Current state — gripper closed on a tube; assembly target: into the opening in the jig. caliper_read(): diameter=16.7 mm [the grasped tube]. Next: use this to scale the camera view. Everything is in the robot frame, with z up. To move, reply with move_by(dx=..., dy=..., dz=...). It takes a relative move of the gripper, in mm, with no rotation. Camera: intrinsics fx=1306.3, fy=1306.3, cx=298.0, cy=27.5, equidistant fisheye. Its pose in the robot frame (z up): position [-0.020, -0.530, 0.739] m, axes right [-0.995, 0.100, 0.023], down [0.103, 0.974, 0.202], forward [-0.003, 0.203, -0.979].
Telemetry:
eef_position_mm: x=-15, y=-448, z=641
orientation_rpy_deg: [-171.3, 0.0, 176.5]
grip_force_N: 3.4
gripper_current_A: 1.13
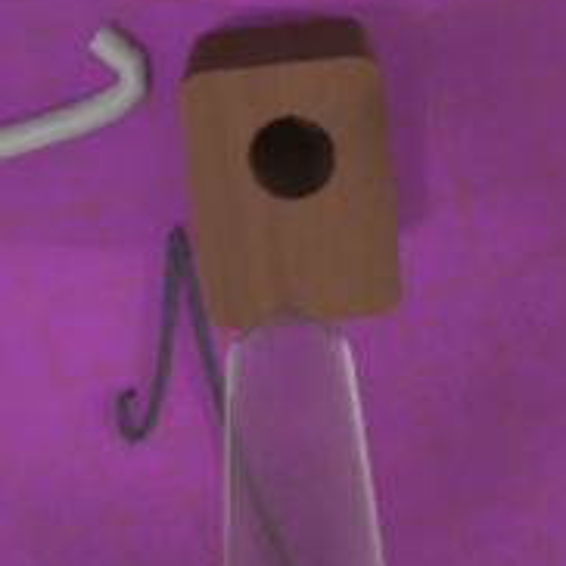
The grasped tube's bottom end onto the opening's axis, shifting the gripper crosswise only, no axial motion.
move_by(dx=-2, dy=1, dz=0)
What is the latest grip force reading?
3.4 N
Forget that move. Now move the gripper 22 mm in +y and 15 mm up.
move_by(dx=0, dy=22, dz=15)
